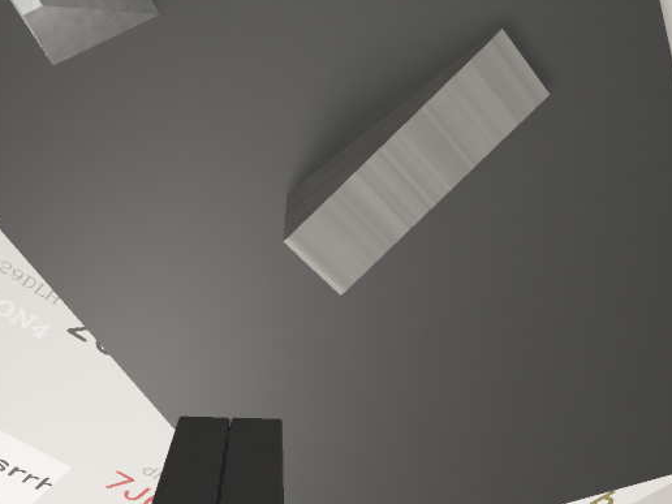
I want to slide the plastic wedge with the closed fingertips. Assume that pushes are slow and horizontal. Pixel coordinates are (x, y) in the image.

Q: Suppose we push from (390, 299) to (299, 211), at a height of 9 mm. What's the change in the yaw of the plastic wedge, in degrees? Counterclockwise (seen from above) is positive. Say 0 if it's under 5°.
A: -35
